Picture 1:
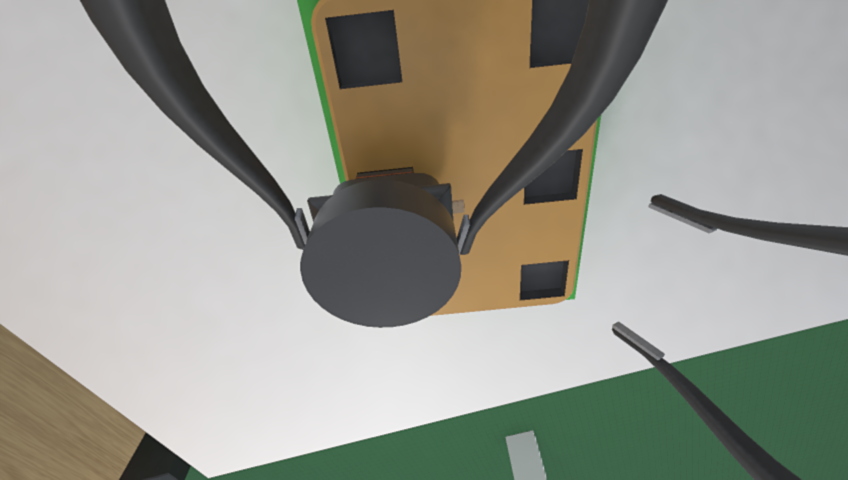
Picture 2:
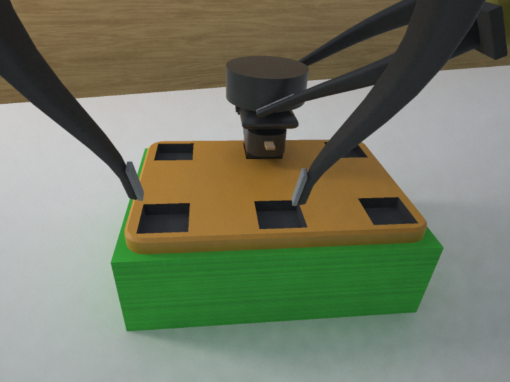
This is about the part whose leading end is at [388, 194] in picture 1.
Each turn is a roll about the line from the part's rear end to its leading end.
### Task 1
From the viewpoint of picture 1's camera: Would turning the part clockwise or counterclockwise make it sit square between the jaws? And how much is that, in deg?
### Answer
Clockwise, 9°
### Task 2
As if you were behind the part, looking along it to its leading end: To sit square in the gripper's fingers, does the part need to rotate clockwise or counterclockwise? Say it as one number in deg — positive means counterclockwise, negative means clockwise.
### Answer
-9
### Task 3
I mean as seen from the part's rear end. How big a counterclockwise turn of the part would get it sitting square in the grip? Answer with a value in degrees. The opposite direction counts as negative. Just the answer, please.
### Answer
-9
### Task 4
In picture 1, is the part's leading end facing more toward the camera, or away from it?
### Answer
Away
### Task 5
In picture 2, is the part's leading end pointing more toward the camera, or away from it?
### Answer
Away
